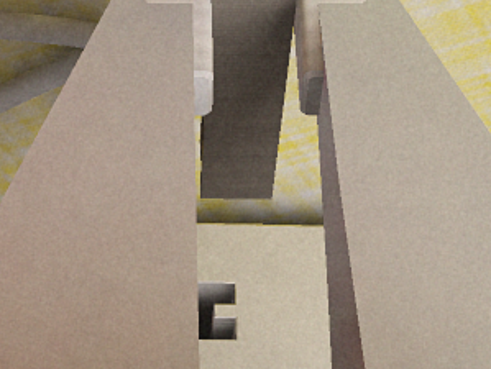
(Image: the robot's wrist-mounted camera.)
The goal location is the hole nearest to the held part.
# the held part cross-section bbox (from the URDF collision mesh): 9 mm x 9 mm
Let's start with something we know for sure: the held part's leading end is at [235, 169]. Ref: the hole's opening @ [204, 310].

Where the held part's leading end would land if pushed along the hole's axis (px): [215, 310]
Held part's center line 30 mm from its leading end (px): [248, 20]
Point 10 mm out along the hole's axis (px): [208, 279]
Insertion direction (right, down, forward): [-0.04, 0.61, 0.79]
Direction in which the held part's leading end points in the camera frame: [-0.02, 0.64, 0.77]
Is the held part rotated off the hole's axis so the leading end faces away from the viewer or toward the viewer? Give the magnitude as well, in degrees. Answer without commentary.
Toward, 2°
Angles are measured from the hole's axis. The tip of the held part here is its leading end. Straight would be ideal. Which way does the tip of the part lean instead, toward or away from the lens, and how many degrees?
Toward the lens, 2°
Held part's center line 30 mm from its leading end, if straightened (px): [255, 29]
